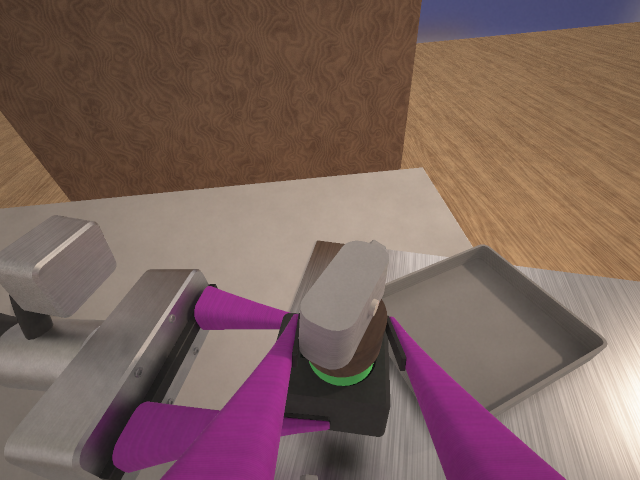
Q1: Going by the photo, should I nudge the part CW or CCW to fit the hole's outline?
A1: Nudge it 20° CCW.

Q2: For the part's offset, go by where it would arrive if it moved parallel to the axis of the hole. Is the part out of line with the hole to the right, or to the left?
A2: left

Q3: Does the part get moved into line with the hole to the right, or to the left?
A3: right

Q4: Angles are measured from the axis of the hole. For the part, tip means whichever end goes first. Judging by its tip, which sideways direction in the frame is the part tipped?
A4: Left

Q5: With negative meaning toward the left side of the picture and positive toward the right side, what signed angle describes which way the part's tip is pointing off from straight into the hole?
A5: -4°

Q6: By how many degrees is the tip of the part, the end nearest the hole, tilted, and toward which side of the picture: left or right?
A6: 4° to the left

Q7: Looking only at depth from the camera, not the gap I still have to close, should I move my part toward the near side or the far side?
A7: Toward the far side.
